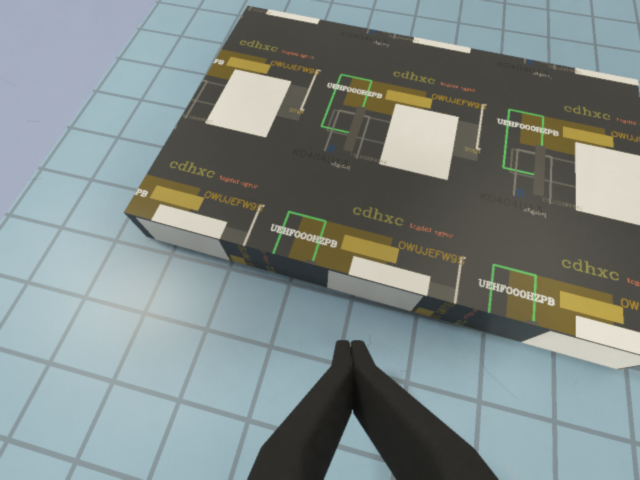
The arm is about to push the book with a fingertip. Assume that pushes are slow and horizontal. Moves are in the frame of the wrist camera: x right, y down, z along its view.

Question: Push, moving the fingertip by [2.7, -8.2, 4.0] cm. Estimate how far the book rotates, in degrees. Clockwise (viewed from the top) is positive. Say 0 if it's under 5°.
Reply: 0

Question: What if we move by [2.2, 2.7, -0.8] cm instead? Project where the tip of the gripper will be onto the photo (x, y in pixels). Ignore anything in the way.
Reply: [418, 456]

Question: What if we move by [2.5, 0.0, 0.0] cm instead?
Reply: [421, 364]

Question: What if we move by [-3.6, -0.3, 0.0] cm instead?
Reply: [243, 354]

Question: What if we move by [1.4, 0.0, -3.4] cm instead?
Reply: [417, 409]

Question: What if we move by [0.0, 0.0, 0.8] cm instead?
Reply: [347, 357]
